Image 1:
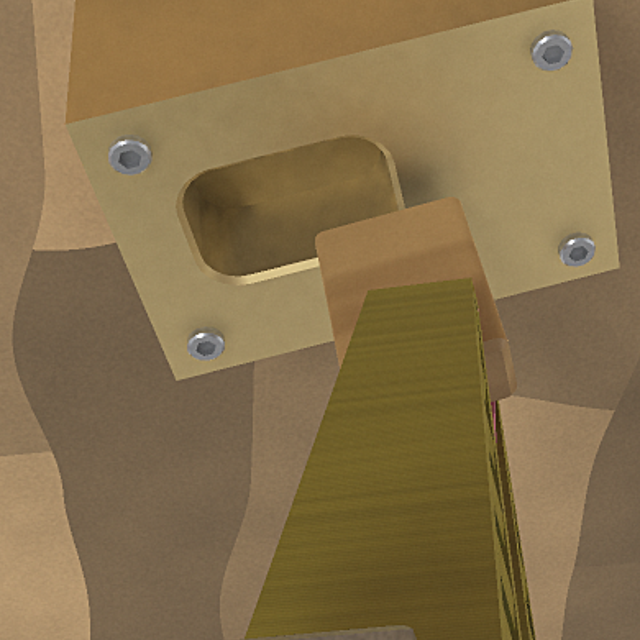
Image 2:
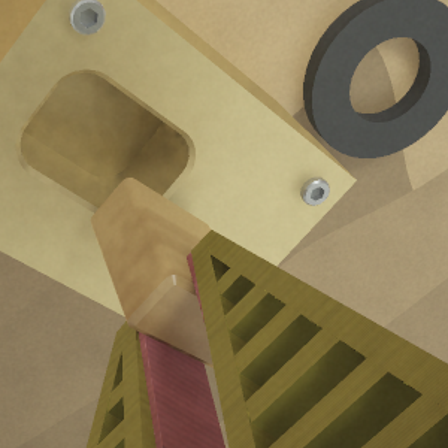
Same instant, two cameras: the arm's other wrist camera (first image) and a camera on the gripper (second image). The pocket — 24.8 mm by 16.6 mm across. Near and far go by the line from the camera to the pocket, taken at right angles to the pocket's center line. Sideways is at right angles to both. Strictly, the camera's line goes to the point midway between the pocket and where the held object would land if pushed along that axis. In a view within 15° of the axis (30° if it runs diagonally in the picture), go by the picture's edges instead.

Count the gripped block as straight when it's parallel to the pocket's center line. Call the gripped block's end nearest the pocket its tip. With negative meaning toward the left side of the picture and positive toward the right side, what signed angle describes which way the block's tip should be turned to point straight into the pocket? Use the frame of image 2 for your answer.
-3°
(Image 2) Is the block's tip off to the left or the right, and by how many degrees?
The right, 3°
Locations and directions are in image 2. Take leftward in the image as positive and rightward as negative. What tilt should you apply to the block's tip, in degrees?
3°
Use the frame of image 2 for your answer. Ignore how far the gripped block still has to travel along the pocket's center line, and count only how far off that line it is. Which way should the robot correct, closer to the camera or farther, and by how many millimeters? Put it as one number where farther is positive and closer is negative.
-11.6 mm
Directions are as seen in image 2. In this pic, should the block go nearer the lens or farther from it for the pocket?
Nearer
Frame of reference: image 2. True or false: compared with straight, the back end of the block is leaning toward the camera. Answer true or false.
false
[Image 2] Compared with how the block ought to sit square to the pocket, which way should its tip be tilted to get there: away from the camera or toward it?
Away from the camera
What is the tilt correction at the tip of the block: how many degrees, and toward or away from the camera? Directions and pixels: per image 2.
2° away from the camera
